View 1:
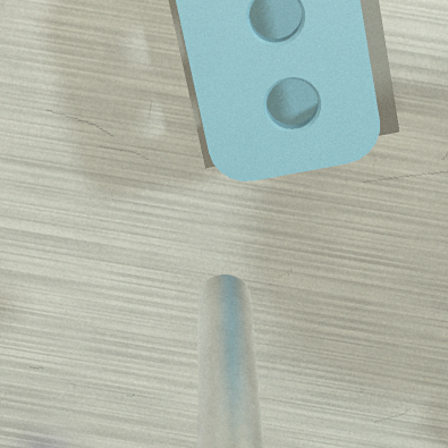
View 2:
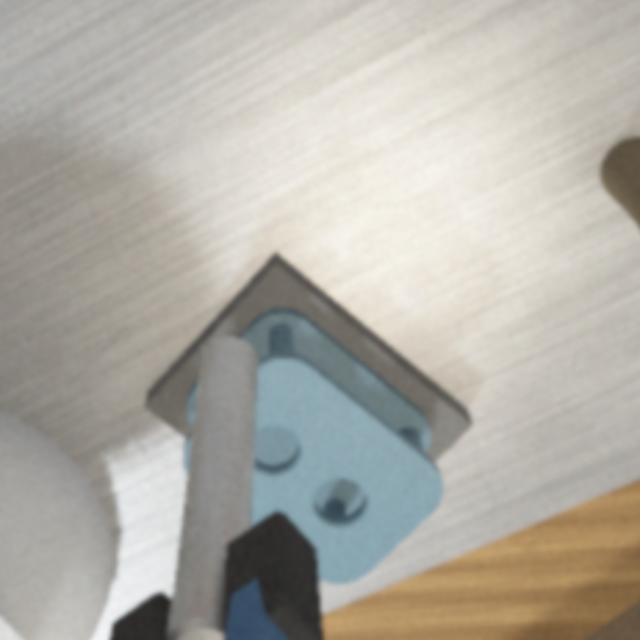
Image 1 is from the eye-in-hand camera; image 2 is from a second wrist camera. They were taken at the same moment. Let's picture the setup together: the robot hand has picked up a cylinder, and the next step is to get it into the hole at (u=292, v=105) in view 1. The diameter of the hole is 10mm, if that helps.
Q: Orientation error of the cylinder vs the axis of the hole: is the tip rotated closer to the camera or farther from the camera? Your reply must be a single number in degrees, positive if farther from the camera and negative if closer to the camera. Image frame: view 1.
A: 1
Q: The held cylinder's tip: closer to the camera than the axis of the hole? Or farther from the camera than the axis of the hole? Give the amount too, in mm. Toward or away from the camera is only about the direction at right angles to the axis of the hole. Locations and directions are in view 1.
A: farther, 29.1 mm
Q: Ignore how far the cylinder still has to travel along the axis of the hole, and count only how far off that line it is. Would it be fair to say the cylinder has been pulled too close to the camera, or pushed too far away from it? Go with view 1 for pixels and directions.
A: pushed
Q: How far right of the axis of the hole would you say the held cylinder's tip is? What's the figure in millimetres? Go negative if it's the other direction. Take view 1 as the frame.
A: -12.0
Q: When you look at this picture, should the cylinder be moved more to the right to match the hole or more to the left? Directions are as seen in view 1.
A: right
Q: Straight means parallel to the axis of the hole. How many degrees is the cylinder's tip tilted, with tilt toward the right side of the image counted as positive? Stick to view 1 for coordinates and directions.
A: -3°
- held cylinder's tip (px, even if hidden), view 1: [224, 296]
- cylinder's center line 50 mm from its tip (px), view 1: [229, 426]
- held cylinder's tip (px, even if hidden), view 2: [230, 360]
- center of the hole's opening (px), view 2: [273, 450]
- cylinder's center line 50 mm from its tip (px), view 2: [216, 518]
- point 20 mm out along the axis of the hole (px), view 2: [274, 499]
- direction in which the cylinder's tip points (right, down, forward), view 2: [0.10, -0.45, 0.88]
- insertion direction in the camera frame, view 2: [0.08, -0.41, 0.91]
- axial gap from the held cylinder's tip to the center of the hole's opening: 26.4 mm
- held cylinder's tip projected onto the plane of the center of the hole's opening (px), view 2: [231, 304]
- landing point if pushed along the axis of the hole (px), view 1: [228, 242]
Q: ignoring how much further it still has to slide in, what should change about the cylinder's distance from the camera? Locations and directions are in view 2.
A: make it farther
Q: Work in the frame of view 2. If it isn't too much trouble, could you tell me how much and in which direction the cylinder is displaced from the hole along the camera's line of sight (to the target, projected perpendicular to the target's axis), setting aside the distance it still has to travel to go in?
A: 30.5 mm toward the camera
